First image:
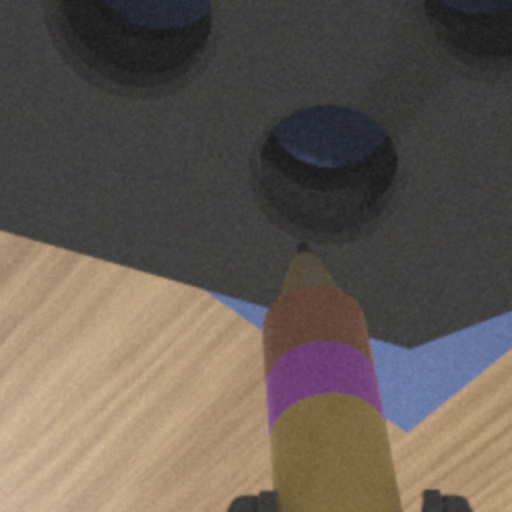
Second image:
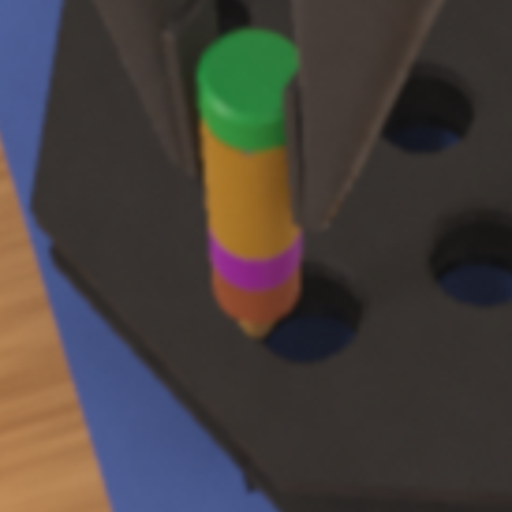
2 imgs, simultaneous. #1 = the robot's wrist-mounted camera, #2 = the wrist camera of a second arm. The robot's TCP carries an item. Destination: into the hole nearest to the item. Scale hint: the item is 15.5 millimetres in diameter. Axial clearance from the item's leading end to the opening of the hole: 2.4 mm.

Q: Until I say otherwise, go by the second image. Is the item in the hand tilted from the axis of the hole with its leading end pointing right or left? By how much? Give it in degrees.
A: 4.6° left
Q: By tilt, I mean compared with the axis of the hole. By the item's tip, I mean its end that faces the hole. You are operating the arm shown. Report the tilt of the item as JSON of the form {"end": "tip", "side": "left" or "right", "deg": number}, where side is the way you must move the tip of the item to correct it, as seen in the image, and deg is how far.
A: {"end": "tip", "side": "right", "deg": 4.6}
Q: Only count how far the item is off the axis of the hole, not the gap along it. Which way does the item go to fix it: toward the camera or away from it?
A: Away from the camera, 6 mm.
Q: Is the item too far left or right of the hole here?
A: left
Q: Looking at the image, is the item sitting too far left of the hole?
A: Yes
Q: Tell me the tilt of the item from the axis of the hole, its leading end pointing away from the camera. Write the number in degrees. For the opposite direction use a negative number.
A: 3.4
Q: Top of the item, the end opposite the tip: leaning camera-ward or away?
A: Camera-ward
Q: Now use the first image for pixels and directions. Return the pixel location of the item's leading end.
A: (302, 245)
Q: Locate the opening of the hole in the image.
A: (328, 175)
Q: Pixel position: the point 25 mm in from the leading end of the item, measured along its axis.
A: (314, 332)
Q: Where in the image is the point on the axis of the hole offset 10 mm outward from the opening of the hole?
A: (327, 206)
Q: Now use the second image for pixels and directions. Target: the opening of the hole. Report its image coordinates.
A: (306, 308)
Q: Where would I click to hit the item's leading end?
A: (257, 338)
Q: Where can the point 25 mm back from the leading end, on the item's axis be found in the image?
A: (256, 282)
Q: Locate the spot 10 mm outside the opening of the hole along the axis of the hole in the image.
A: (302, 284)
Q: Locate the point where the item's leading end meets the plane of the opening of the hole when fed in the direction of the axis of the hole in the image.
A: (258, 343)
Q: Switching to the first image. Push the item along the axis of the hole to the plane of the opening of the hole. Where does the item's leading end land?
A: (303, 237)
